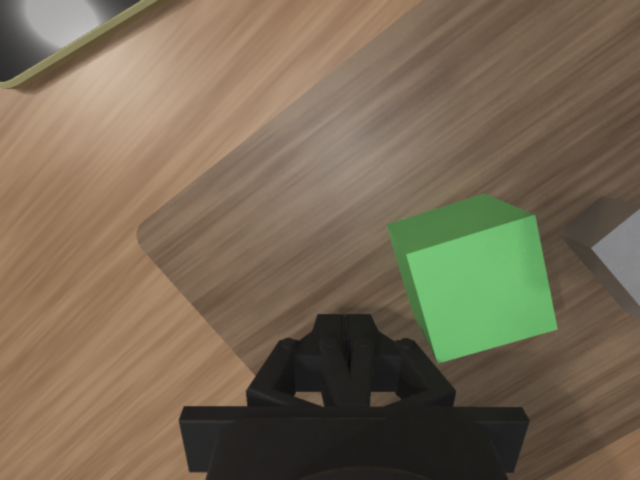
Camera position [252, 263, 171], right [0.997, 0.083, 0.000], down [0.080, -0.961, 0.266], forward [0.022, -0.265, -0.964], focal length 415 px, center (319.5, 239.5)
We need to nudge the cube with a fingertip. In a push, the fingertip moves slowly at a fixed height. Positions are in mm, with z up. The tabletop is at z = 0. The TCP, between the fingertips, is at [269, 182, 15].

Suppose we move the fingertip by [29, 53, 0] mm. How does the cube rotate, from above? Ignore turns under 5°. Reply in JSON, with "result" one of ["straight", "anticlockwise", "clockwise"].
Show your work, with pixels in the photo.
The push goes from [343, 331] to [432, 212].
In the photo, it goes mostly up.
The center of mass is at [462, 271]. Projected to the push's height, it's at [457, 266].
The push's line passes left of the center of mass.
Pushing up, left of the center of mass, turns it clockwise.
Answer: {"result": "clockwise"}
